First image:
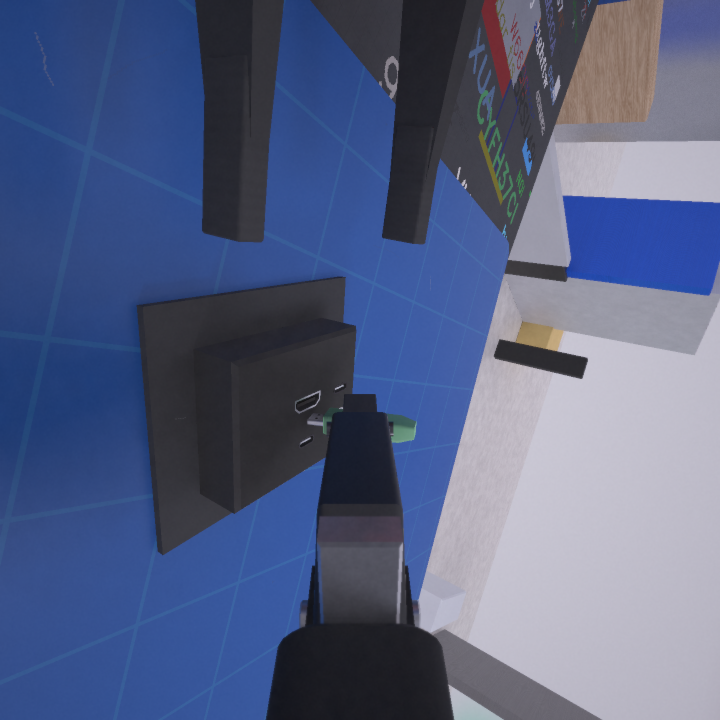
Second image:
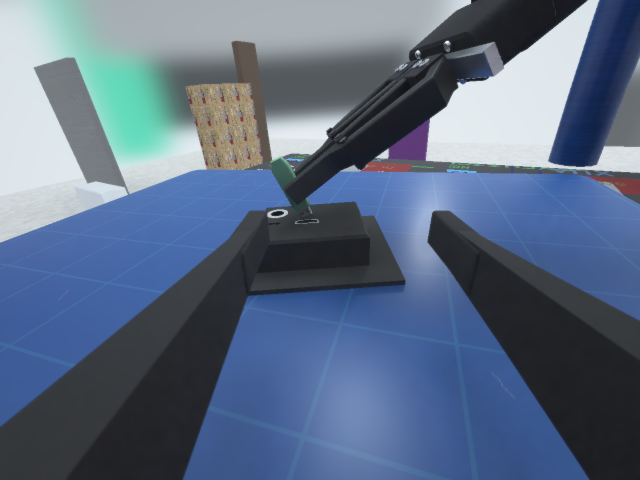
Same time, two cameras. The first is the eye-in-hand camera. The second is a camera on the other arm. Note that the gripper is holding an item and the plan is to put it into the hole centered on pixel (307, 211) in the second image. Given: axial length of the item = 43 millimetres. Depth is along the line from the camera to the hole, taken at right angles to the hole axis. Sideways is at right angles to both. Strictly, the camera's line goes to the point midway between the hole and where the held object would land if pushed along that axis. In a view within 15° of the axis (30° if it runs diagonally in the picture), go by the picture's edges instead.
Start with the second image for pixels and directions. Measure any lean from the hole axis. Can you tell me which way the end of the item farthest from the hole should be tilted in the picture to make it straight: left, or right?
Right

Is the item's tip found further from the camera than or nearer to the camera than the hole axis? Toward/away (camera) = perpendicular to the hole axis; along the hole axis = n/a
nearer

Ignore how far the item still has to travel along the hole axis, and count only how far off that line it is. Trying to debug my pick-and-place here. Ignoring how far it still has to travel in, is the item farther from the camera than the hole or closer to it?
Closer

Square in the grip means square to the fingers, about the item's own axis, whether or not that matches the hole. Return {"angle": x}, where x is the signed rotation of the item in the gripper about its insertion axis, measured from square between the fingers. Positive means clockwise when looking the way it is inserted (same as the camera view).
{"angle": 7}

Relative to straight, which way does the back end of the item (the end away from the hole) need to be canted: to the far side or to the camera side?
Far side

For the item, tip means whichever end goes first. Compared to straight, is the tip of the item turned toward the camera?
No
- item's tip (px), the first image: (310, 418)
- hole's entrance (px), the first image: (306, 441)
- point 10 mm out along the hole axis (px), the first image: (325, 449)
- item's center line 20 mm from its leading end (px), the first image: (357, 424)
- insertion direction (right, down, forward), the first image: [-0.82, -0.23, 0.52]
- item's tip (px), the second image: (307, 215)
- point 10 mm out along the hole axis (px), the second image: (306, 198)
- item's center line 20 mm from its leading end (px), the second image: (293, 190)
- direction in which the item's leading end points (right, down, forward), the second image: [0.43, 0.77, 0.47]
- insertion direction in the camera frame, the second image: [0.06, 0.89, 0.46]
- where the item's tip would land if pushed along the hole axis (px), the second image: (307, 217)
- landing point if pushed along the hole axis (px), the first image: (307, 417)
